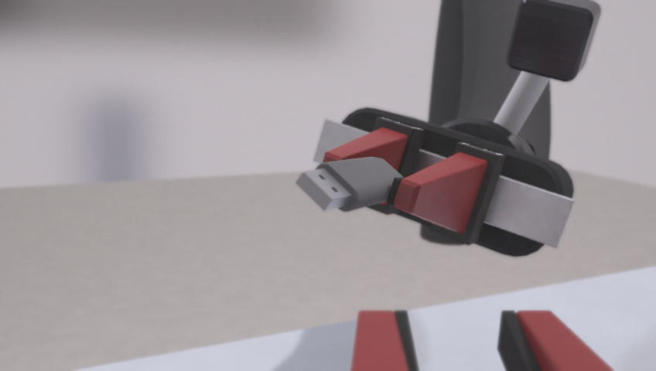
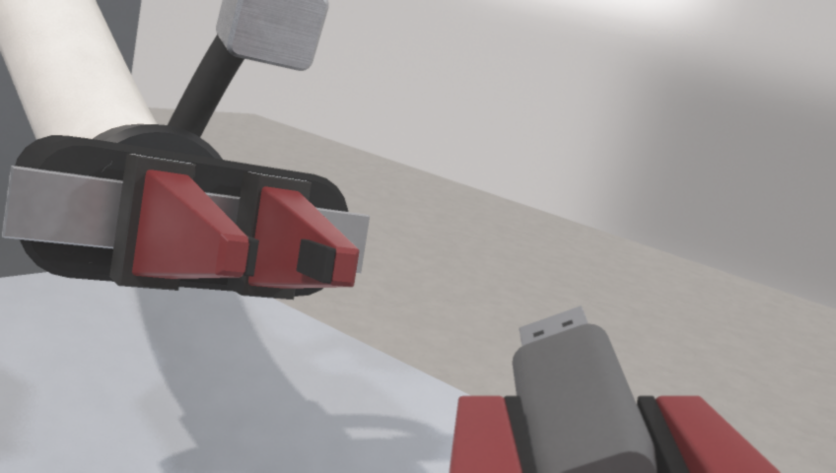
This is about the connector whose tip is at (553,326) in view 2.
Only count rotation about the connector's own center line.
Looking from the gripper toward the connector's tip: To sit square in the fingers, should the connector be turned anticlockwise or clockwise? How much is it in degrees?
clockwise, 22.3°
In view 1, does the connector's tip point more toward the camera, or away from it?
toward
